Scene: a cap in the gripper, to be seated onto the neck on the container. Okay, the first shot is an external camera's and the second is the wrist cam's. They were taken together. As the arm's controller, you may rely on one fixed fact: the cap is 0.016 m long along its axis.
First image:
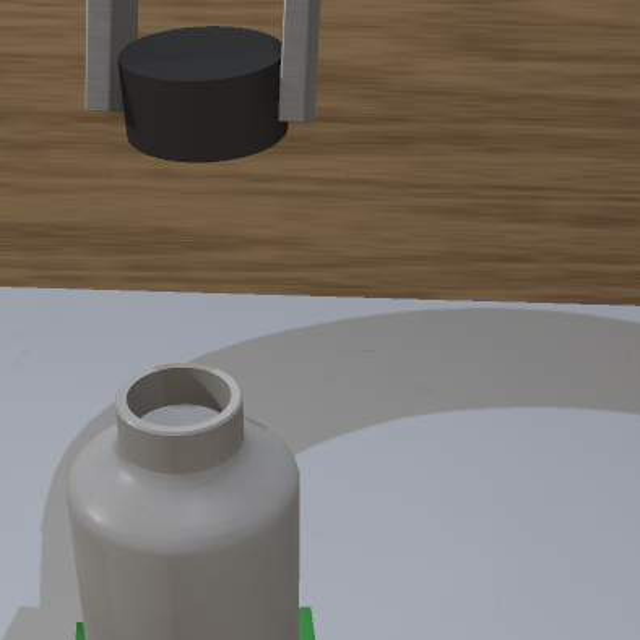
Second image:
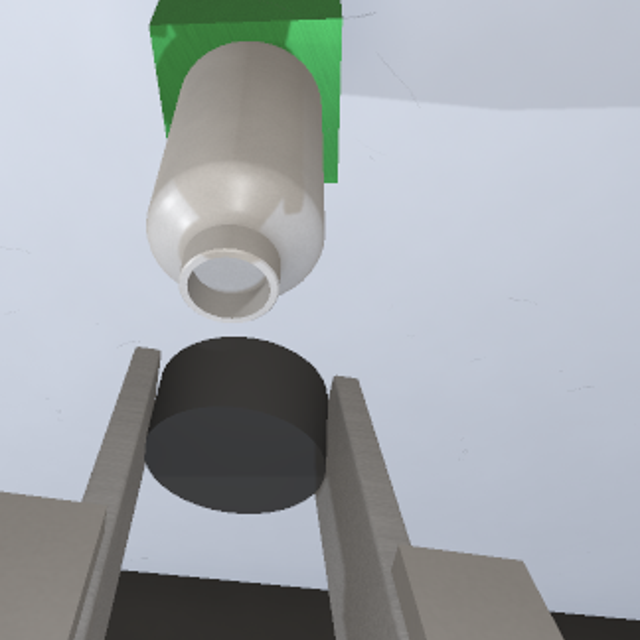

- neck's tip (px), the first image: [179, 395]
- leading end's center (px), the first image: [207, 131]
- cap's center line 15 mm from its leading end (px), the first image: [201, 56]
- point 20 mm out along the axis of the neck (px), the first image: [173, 313]
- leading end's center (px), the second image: [243, 394]
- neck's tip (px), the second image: [228, 289]
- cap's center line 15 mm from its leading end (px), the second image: [234, 460]
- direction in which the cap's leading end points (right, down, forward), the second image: [0.10, -0.67, 0.73]
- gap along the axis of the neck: 50.2 mm
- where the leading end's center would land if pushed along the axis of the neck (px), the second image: [257, 230]
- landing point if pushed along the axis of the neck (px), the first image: [216, 345]
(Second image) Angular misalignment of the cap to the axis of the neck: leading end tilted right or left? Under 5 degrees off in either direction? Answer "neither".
neither
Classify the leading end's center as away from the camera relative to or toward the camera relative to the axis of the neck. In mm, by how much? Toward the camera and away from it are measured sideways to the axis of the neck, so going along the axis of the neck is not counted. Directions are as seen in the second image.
toward, 20.1 mm
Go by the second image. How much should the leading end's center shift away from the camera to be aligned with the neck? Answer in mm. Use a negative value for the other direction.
20.1
